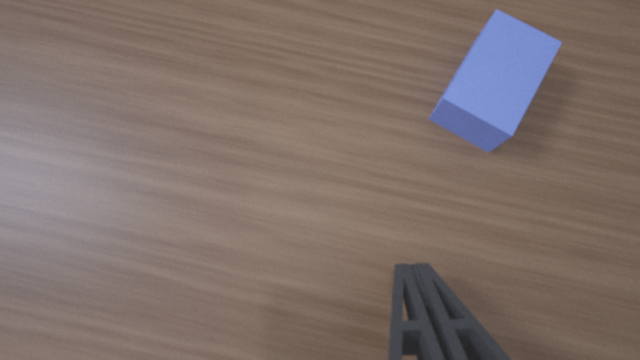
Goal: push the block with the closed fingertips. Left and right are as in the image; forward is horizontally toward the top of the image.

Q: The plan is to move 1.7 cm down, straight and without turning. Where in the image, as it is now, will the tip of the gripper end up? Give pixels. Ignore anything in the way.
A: (398, 269)

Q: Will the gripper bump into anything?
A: Yes

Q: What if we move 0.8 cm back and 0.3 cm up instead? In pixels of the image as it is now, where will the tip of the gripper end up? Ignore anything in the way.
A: (415, 297)

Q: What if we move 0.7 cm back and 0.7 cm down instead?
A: (406, 290)

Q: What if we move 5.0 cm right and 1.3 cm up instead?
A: (607, 268)
